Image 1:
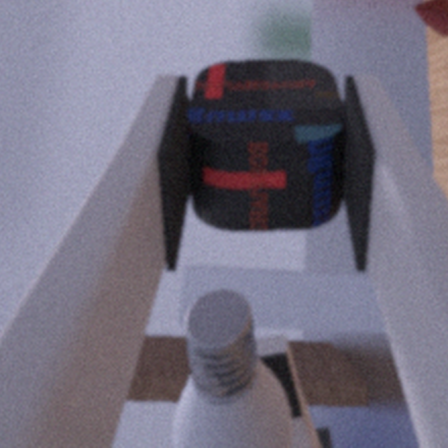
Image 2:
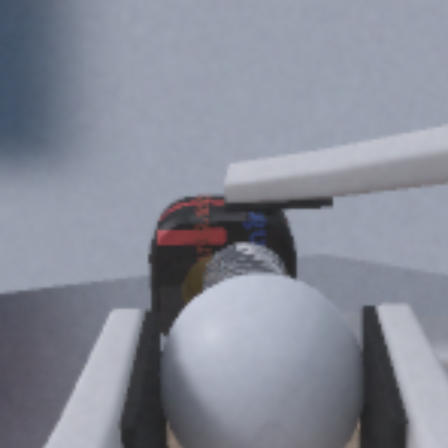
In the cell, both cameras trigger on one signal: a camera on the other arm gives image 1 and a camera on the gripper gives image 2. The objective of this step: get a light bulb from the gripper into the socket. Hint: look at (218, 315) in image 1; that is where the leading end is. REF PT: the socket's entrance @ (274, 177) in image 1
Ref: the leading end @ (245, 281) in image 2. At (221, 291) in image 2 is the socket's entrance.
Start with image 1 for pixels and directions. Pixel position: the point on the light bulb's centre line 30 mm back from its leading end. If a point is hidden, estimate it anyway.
(233, 429)
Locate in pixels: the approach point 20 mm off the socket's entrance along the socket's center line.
(274, 261)
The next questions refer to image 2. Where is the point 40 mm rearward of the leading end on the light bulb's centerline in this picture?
(269, 424)
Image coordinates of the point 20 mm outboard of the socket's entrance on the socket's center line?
(220, 329)
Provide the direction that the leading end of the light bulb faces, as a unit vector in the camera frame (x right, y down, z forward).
[-0.04, -0.24, 0.97]
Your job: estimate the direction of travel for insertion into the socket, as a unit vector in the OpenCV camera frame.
[0.01, -0.16, 0.99]
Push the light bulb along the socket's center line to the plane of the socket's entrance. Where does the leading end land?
(241, 234)
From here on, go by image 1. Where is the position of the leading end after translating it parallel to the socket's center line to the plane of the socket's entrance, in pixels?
(214, 194)
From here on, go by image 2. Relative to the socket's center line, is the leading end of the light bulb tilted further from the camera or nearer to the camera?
Nearer
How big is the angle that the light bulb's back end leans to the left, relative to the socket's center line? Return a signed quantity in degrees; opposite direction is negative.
-2
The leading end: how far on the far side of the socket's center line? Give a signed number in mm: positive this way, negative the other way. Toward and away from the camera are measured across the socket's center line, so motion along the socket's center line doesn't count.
-11
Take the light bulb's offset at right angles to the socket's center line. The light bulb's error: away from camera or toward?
Toward the camera.
